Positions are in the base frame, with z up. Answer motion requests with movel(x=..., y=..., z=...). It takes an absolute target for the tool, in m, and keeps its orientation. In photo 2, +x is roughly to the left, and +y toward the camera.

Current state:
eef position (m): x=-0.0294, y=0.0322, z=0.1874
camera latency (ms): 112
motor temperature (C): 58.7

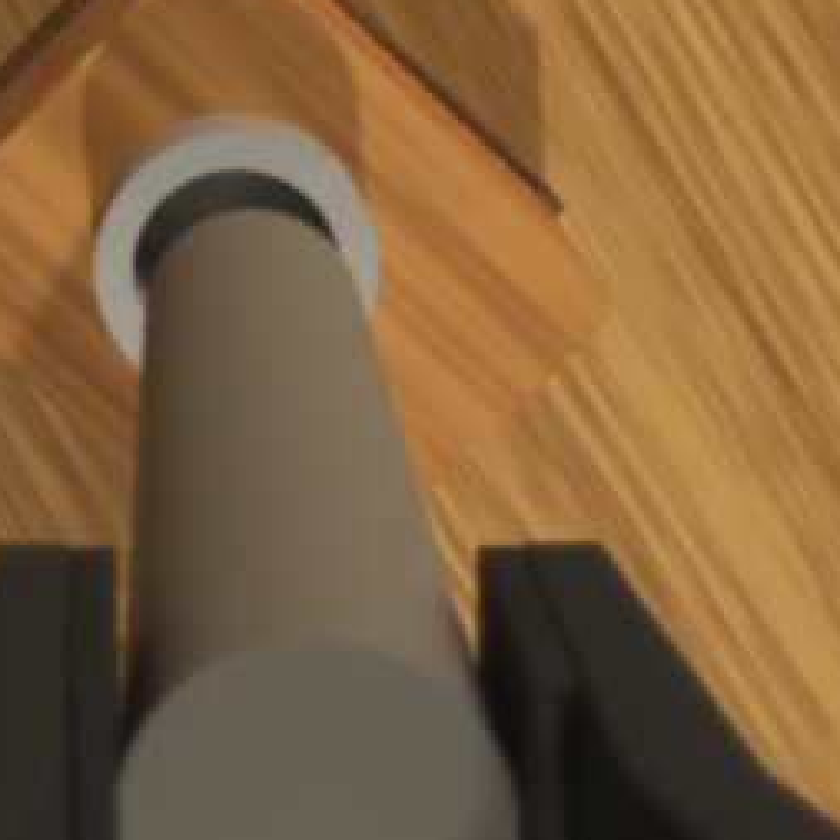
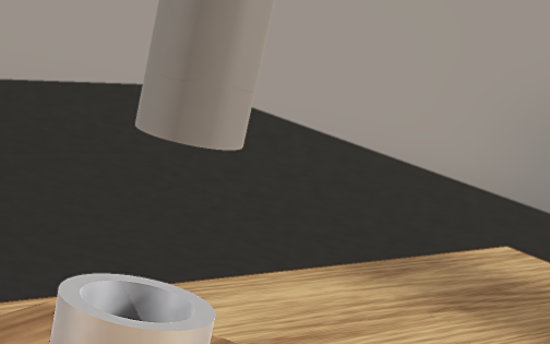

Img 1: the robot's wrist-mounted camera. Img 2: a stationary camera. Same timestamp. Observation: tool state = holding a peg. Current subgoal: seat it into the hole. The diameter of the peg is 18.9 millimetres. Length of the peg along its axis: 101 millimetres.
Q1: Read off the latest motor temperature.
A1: 58.7 C
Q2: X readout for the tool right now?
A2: -0.0294
